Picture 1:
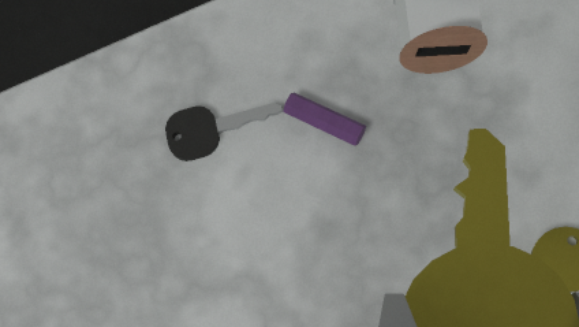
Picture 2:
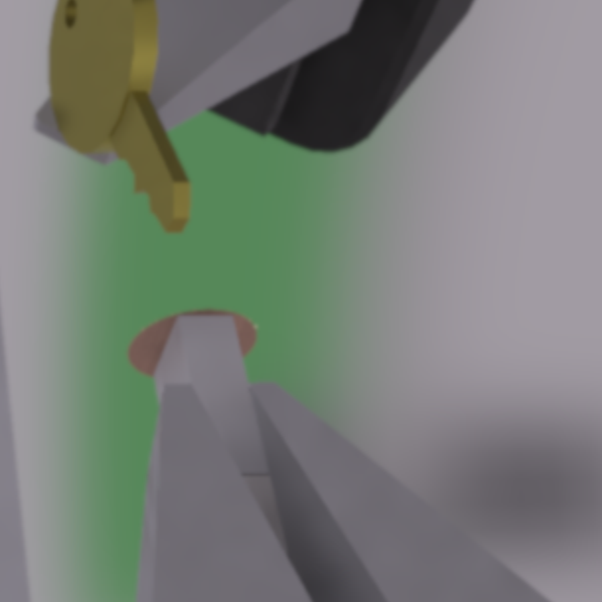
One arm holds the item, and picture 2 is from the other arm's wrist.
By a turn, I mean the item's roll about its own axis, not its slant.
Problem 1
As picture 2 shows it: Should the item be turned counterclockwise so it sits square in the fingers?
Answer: Yes
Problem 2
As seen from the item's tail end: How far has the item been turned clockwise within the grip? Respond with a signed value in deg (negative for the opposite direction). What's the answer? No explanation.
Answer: -9
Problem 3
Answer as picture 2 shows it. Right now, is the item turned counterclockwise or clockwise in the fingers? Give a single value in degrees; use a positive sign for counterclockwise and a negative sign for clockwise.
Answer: -9
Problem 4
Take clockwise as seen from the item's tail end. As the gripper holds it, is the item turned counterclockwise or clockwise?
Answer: Counterclockwise
